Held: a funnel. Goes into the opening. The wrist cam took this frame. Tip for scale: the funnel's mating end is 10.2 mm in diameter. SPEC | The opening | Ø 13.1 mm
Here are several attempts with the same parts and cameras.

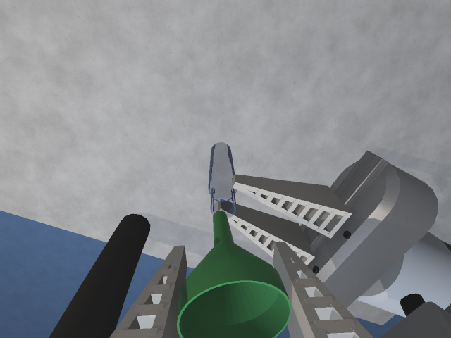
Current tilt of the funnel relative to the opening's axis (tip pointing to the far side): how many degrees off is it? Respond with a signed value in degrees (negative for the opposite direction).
0
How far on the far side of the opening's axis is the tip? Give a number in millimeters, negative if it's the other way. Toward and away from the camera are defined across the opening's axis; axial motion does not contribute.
1.3
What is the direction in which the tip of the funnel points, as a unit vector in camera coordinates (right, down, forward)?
[-0.12, -0.42, 0.90]
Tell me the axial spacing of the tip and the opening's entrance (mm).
5.6 mm

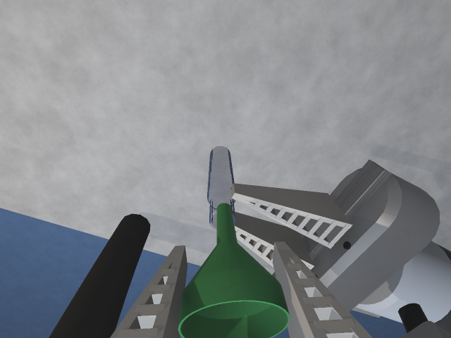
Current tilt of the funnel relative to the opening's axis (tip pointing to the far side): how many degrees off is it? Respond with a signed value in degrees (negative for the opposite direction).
-9
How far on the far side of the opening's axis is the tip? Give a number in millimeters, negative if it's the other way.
-9.8
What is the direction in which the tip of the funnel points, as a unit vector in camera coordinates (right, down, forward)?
[-0.07, -0.58, 0.81]
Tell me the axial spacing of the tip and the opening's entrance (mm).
0.8 mm

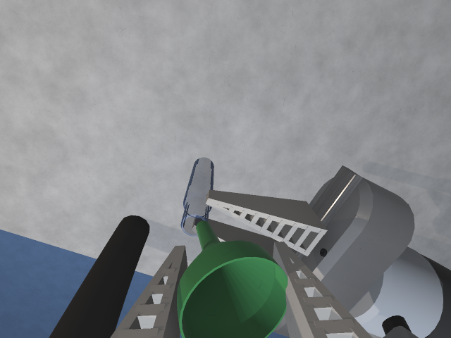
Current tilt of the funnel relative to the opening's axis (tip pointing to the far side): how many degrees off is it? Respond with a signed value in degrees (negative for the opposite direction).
9
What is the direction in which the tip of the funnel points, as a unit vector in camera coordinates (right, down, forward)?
[-0.30, -0.23, 0.93]
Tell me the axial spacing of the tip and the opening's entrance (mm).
1.3 mm

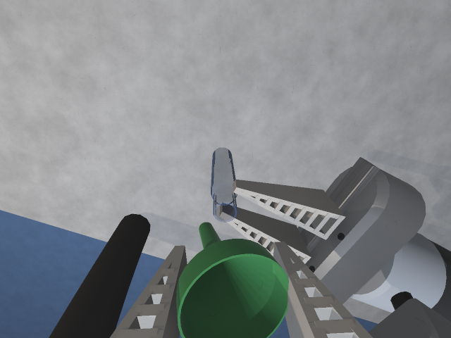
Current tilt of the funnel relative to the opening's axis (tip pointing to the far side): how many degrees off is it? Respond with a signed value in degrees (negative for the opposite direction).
13
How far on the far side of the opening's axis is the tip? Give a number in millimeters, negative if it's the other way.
0.7
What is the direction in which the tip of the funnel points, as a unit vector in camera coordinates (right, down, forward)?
[-0.27, -0.20, 0.94]
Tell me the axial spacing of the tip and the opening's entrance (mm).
14.7 mm
